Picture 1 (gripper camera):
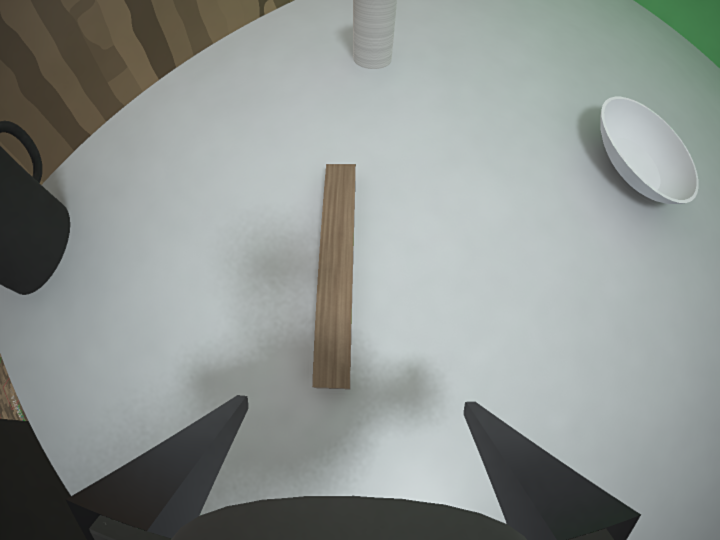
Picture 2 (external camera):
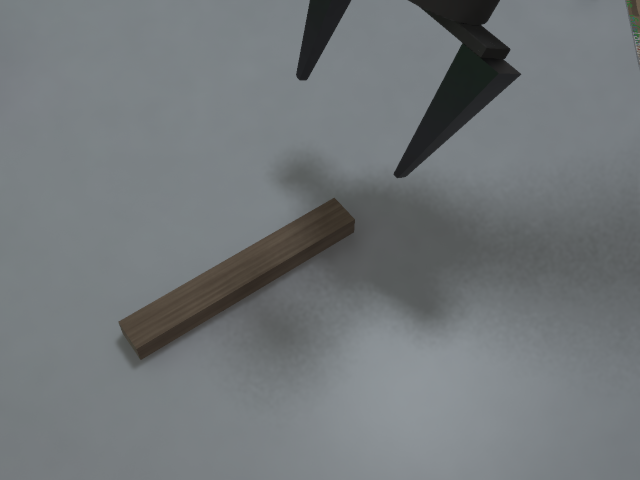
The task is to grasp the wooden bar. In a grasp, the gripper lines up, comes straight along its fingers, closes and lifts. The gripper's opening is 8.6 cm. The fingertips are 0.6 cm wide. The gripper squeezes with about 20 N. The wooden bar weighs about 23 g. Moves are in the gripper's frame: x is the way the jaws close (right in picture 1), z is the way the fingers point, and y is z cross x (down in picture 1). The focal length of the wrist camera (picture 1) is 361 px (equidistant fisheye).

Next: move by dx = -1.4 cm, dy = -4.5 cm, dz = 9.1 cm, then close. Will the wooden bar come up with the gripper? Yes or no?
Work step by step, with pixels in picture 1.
Open fingertips: (266, 260) and (407, 263)
Their height above the table: 0.9 cm
Way in: clear.
The fingers overlap it by 0.6 cm from their tips.
Width at the pads: 1.9 cm
Once gripped, the pads press on it head-on.
Weight: about 23 g
Center of mass: (336, 266)
The pads can hold that.
Answer: Yes
